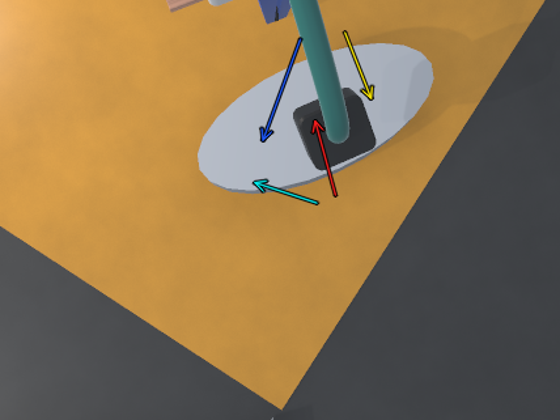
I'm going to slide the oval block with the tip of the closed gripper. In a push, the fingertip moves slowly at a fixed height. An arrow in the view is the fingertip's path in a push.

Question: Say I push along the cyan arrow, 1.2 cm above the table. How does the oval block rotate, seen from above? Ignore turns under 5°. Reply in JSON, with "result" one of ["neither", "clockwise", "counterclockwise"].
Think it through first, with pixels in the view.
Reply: The push goes from [317, 203] to [254, 182].
In the view, it goes mostly left.
The center of mass is at [315, 120].
The push's line passes below the center of mass.
Pushing left, below the center of mass, turns it clockwise.
Answer: {"result": "clockwise"}
